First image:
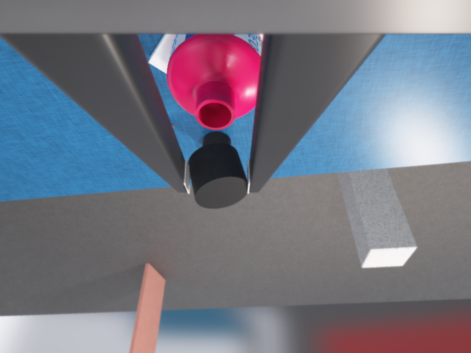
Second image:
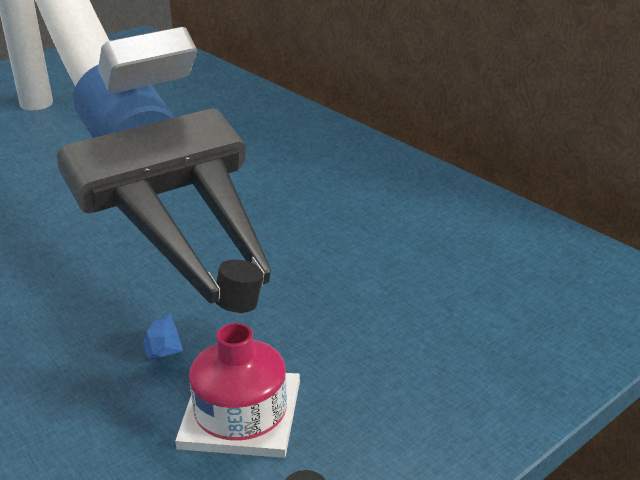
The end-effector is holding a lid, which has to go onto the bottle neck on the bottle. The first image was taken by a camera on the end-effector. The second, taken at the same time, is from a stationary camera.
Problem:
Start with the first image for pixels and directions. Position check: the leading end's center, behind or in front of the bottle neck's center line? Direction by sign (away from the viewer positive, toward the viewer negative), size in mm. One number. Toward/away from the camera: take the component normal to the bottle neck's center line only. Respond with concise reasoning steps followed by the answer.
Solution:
The first image: leading end at [213, 160], bottle neck at [215, 115]
The second image: leading end at [235, 300], bottle neck at [234, 333]
Let g be the gap along the axis, d the offset away from the first image's camera, and s the offset to the right in the first image
s ≈ 0.8 mm
In the first image it looks 27.1 mm out along the axis: 0.66 g + 0.75 d = 27.1
In the second image it looks 23.5 mm out along the axis: 0.78 g - 0.6 d + 0.21 s = 23.5
Solving: g = 34.4 mm, d = 5.9 mm
Final answer: 5.9

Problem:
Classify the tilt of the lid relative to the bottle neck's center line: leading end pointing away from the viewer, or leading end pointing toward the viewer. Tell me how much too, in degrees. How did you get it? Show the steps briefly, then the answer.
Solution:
If it were straight, the lid would be seen about 50° from end-on
It's seen about 51° from end-on
Its tail end leans 51 - 50 = 1° away from the viewer, so its leading end points toward the viewer
Final answer: Toward, 1°

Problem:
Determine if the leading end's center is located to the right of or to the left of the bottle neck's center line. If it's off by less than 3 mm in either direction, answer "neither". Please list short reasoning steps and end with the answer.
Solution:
Leading end at [213, 160], bottle neck at [215, 115]
Gap along the axis ≈ 34.5 mm
Pushed straight on, it lands at [215, 122]
Its miss has a component of 1.1 px to the right
Scale that way ≈ 1.47 px/mm
Offset = 1.1 / 1.47 = 0.7 mm
Final answer: neither

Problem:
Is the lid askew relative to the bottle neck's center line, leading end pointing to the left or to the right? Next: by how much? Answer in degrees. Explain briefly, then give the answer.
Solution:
Leading end at [213, 160]
20 mm back along its center line: [220, 186]
If it were straight, that would be at [212, 186]
The difference has a component of 8.5 px to the right
At about 1.73 px/mm, that's 8.5 / 1.73 = 4.9 mm
Its tail end leans asin(4.9 / 20) = 14° that way, so its leading end points to the left
Final answer: Left, 14°
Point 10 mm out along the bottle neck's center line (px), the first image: [214, 126]
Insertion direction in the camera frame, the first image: [0.00, -0.79, 0.61]
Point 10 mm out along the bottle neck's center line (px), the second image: [233, 323]
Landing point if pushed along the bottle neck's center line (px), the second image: [238, 338]
